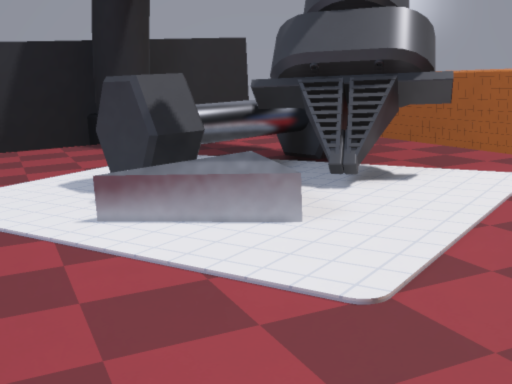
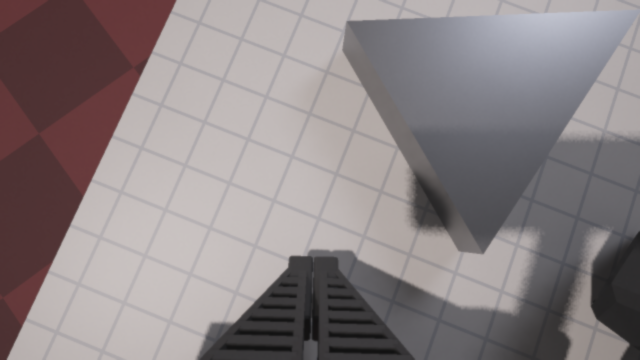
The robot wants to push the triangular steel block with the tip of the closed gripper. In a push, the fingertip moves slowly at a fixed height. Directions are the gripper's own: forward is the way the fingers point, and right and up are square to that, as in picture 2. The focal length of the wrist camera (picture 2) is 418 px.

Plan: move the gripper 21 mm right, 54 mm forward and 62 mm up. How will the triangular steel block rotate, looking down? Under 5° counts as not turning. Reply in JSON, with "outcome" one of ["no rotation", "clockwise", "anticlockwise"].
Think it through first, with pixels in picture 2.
The push goes from (313, 267) to (386, 11).
In picture 2, it goes mostly up.
The center of mass is at (478, 101).
The push's line passes left of the center of mass.
Pushing up, left of the center of mass, turns it clockwise.
Answer: {"outcome": "clockwise"}

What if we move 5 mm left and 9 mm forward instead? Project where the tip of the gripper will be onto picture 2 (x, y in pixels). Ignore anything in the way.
(298, 245)
